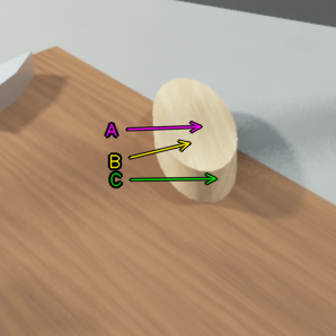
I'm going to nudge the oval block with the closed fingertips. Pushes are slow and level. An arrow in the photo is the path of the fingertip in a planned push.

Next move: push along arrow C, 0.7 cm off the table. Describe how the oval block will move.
It slides, and turns counterclockwise by about 30° (seen from above).
